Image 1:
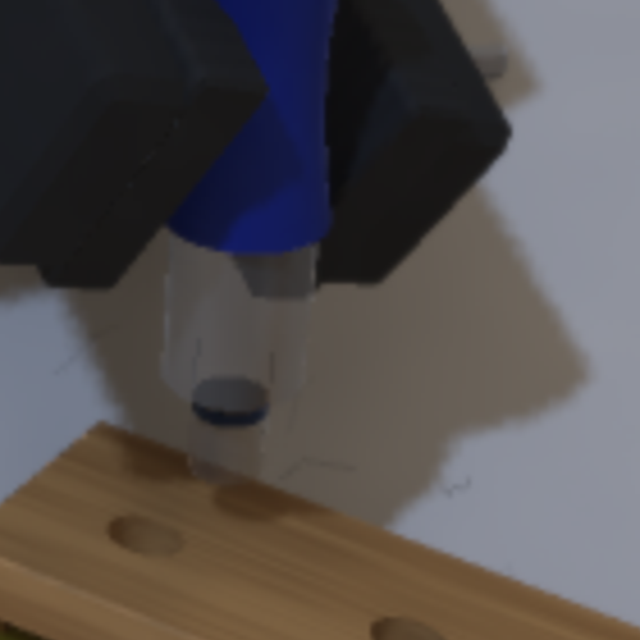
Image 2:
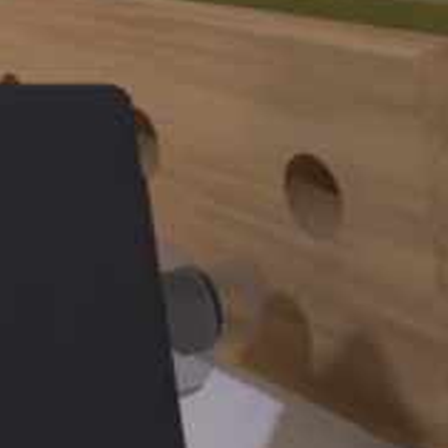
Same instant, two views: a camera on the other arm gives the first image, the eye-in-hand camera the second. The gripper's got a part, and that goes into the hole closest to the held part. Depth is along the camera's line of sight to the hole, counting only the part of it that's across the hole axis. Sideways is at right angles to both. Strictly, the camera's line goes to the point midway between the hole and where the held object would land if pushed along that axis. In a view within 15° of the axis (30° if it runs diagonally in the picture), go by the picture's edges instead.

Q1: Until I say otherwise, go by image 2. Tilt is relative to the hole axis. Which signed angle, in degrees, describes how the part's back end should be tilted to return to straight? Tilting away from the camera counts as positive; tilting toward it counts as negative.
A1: +9°
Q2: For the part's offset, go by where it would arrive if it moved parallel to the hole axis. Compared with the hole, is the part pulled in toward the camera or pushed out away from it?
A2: Pushed out
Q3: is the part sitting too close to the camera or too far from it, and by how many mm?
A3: too far from the camera, 6.2 mm
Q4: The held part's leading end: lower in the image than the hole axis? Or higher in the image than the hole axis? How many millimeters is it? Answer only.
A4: Lower, 5.8 mm
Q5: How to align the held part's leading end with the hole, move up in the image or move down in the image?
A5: Up
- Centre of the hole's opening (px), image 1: (145, 535)
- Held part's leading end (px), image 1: (225, 467)
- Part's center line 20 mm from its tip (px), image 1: (243, 252)
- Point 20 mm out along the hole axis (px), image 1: (196, 321)
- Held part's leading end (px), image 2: (245, 295)
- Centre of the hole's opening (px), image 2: (312, 197)
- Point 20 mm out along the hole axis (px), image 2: (101, 259)
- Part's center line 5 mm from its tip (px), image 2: (199, 307)
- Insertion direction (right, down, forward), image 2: [0.86, -0.12, 0.49]
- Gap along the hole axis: 4.9 mm
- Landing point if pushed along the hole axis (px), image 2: (292, 280)
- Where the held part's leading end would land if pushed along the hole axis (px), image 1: (212, 517)
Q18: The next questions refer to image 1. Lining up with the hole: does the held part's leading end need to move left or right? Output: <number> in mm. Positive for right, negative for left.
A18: -5.4
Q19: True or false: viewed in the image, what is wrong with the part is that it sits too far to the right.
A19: True
